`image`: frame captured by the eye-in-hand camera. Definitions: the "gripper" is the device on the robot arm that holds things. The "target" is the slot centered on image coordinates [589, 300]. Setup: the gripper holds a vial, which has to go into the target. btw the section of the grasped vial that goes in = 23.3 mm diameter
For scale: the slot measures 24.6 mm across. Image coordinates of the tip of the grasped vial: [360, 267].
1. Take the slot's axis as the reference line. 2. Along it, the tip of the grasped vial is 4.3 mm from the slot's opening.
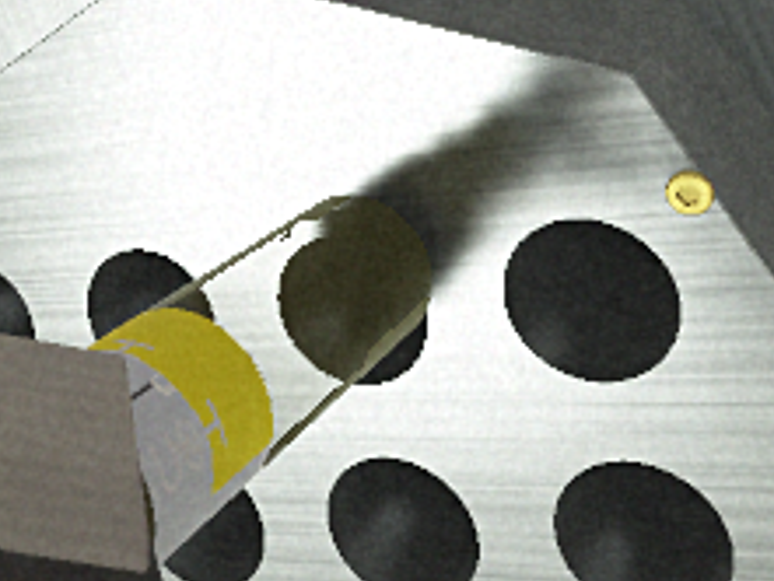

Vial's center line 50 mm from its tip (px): [205, 386]
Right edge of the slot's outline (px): [681, 320]
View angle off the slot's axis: 25°
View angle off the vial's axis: 29°
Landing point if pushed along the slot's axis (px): [369, 258]

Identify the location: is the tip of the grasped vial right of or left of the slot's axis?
Left

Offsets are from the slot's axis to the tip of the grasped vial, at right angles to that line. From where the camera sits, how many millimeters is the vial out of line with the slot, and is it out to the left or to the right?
32 mm, to the left

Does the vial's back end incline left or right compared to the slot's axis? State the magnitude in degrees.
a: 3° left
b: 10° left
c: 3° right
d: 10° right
a

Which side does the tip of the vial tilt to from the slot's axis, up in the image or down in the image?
Down
